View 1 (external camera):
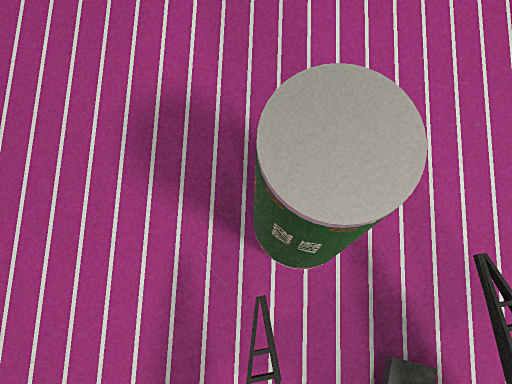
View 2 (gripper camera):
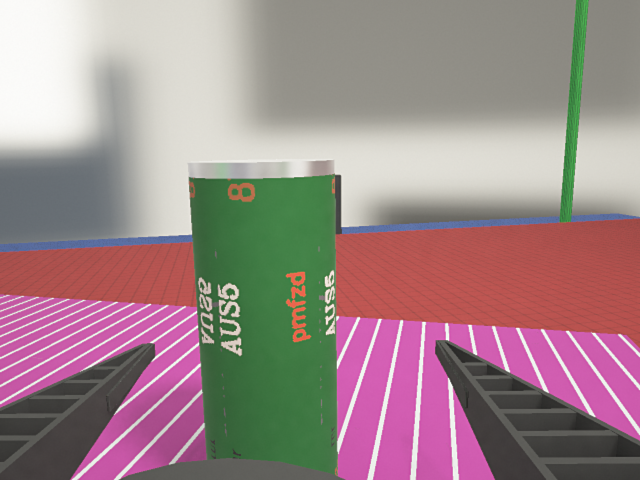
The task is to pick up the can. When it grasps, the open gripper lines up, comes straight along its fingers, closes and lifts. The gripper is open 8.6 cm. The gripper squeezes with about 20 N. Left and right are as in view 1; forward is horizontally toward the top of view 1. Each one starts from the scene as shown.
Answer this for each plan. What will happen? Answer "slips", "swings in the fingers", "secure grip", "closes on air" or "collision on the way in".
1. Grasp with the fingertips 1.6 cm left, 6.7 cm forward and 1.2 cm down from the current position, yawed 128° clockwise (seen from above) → collision on the way in
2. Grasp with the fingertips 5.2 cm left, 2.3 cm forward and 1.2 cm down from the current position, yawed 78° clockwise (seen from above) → closes on air
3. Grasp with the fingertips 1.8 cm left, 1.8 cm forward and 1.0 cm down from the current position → slips
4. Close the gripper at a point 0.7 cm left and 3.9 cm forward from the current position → secure grip
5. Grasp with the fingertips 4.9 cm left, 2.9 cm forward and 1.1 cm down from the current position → collision on the way in
